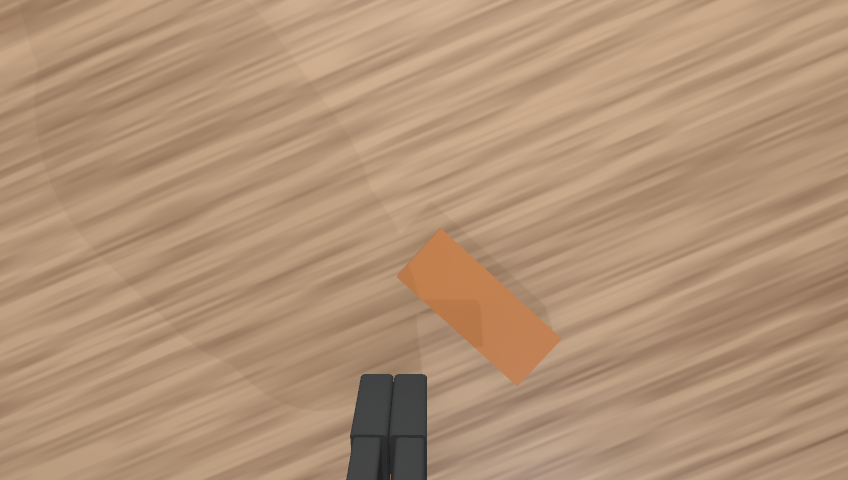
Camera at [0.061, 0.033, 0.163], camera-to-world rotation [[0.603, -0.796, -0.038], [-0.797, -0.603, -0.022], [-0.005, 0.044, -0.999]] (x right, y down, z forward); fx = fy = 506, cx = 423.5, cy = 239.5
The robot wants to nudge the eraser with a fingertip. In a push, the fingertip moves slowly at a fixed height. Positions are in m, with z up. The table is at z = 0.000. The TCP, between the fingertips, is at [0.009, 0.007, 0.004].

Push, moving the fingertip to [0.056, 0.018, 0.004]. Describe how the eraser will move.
It slides, and turns clockwise by about 45° (seen from above).
